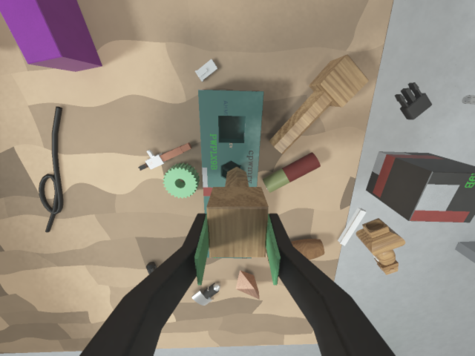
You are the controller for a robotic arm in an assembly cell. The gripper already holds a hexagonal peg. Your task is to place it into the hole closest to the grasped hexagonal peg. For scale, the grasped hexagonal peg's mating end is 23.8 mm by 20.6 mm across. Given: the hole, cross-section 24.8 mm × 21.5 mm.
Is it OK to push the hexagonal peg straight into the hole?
Not yet. Tilt the hexagonal peg's rear end 5° away from the camera, pivoting on its tip. Shift the hexagonal peg 7 mm left and 3 mm toward the camera. Then slide it straight in.
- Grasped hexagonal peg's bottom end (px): (236, 177)
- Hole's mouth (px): (231, 171)
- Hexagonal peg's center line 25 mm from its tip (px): (236, 185)
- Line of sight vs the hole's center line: 21°
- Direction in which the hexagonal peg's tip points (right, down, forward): [-0.01, -0.31, 0.95]
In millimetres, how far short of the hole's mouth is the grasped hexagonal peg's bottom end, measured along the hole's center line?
Unclear from this far: roughly 5 to 27 mm. A closer look would settle it.
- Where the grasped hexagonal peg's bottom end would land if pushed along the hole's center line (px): (236, 174)
